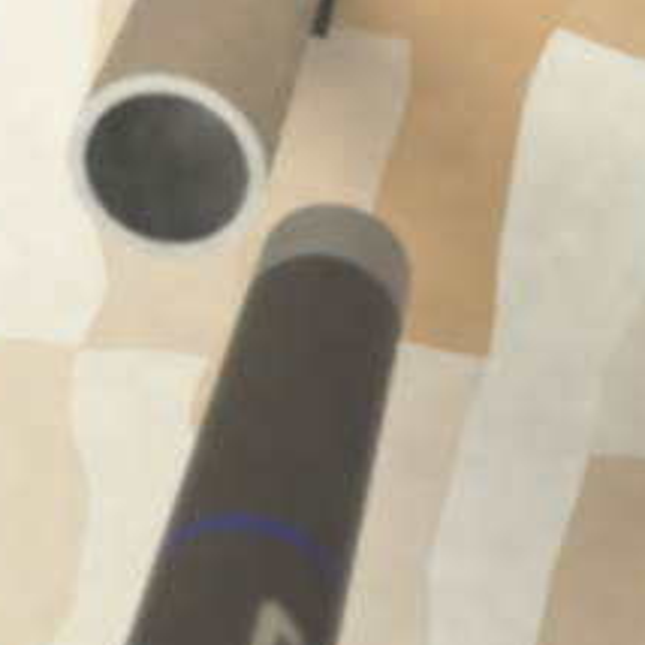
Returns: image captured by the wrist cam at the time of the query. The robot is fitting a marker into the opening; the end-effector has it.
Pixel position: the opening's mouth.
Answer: [166, 169]

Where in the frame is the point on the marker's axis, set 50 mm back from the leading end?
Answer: [243, 610]

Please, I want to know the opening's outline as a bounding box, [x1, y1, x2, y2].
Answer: [83, 92, 249, 243]

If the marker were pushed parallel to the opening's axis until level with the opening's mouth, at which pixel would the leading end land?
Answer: [343, 232]

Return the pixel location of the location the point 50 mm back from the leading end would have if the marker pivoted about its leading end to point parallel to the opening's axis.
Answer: [266, 614]

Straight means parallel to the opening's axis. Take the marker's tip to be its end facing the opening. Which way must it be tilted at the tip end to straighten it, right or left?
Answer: left

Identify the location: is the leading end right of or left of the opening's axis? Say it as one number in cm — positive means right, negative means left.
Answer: 1.65

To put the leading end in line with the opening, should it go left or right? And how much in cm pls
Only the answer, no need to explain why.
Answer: Left, 1.65 cm

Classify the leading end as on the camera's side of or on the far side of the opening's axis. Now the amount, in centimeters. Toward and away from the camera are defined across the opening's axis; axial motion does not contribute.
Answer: Far side, 0.06 cm
